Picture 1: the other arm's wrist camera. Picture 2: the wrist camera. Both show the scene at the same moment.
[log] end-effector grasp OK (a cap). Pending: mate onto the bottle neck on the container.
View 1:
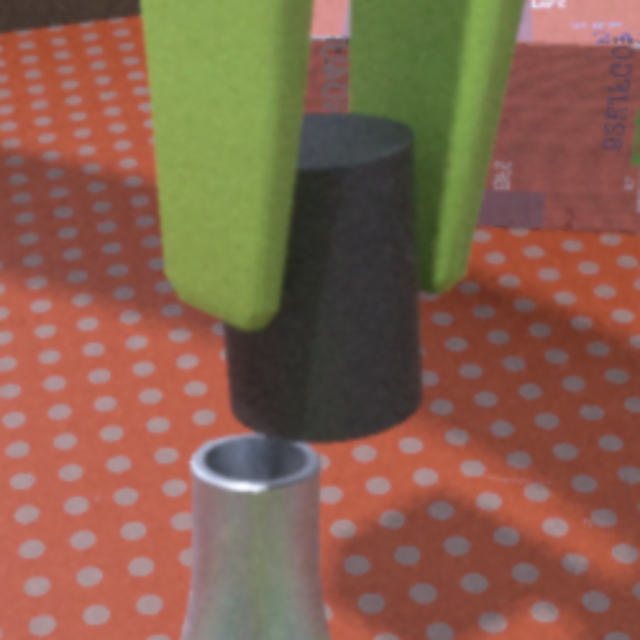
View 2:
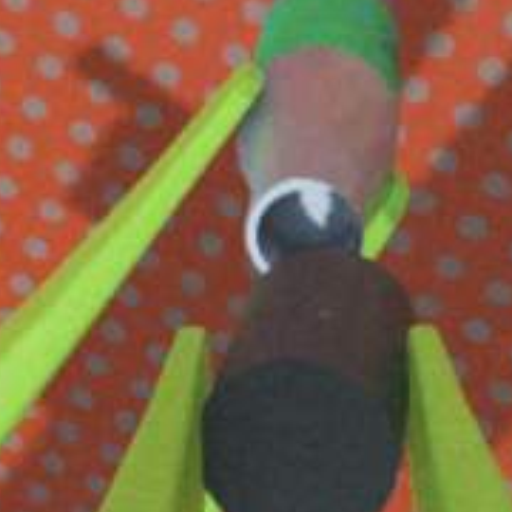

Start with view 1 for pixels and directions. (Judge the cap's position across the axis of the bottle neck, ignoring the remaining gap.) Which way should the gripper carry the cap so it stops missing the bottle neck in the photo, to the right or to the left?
It should carry it to the left.
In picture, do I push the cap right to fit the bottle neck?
No
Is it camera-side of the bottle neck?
Yes.
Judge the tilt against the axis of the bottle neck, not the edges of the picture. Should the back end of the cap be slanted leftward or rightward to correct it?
It should be slanted rightward.
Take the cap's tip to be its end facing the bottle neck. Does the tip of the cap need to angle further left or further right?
Further left
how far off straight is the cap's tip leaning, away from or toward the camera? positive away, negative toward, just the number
+3°
